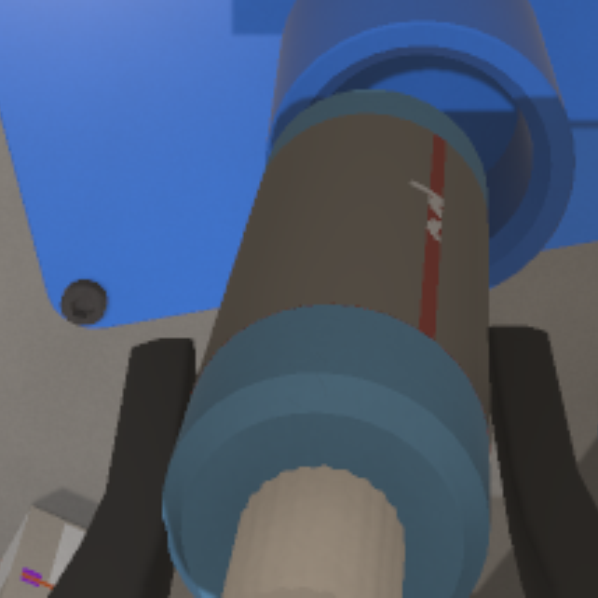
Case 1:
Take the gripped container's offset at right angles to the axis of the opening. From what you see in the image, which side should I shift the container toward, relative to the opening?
The right
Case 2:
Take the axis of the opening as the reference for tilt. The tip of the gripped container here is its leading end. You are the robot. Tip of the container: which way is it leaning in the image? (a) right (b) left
a
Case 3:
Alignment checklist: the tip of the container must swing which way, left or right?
left
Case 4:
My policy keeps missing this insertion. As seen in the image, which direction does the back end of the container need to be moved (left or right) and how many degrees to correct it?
Right, 5 degrees
